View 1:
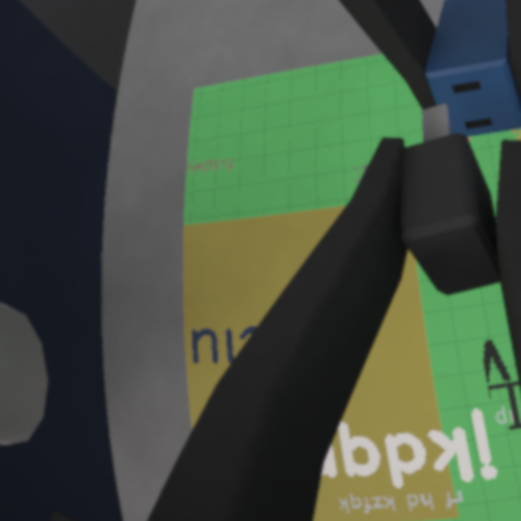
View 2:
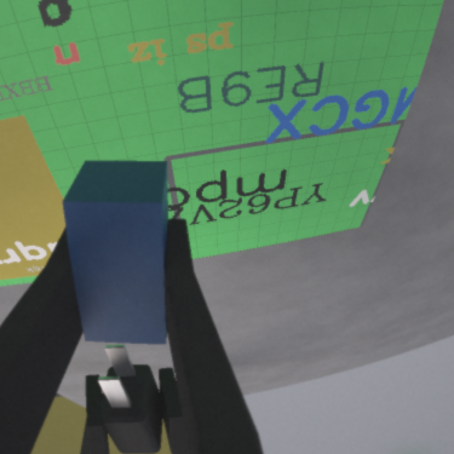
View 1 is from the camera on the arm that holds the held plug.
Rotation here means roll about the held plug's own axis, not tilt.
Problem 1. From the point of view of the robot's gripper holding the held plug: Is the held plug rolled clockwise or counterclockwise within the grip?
Counterclockwise

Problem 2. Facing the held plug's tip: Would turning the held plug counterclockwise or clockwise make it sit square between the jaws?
Counterclockwise

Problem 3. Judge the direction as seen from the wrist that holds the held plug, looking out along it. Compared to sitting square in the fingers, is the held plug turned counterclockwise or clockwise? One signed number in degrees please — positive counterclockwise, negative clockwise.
13
